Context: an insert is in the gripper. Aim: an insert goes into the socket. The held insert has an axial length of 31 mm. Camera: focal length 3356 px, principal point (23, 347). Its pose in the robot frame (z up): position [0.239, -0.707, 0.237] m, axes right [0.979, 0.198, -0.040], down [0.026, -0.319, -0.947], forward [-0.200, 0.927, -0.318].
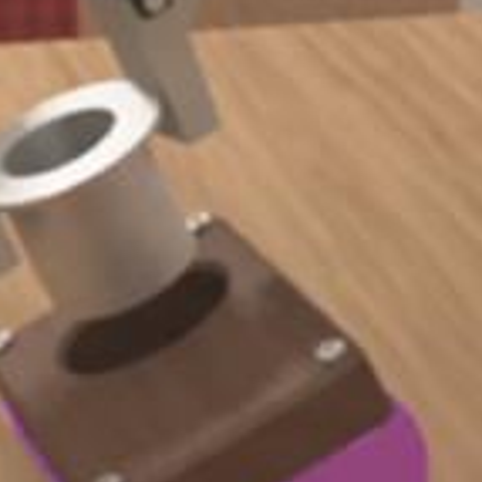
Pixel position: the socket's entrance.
(143, 316)

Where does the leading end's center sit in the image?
(123, 272)

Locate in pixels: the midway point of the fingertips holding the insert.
(87, 194)

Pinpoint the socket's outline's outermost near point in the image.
(160, 347)

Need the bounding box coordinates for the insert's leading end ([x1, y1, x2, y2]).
[52, 227, 195, 319]

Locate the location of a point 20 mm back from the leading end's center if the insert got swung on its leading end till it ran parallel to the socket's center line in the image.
(77, 190)

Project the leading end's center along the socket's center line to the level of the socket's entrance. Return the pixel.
(146, 313)

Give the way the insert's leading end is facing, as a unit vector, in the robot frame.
[0.34, 0.23, -0.91]

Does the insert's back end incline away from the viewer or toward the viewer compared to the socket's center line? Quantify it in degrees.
4° toward

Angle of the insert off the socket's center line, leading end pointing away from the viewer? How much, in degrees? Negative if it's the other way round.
4

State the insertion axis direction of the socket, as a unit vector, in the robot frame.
[0.40, 0.18, -0.90]

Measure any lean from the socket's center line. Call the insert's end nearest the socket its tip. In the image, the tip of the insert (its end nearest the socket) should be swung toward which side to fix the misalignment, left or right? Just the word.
right

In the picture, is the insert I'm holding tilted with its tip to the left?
Yes

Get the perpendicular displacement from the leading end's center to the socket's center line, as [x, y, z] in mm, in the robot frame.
[-0.5, -0.9, -0.4]
